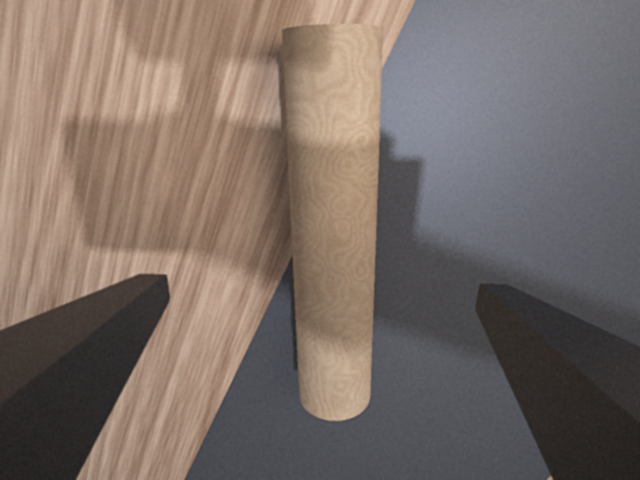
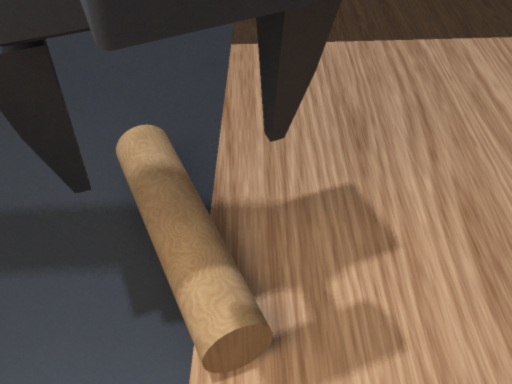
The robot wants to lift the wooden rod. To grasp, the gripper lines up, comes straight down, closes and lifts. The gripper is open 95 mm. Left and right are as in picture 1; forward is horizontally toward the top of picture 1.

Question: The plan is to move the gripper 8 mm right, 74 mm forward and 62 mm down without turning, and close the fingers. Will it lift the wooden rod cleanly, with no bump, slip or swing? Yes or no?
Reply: Yes

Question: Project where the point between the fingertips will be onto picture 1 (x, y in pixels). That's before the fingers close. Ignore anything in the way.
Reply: (346, 40)

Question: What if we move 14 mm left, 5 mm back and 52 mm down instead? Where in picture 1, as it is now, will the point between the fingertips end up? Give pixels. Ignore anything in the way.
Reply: (292, 241)

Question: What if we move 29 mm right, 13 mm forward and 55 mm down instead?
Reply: (392, 199)
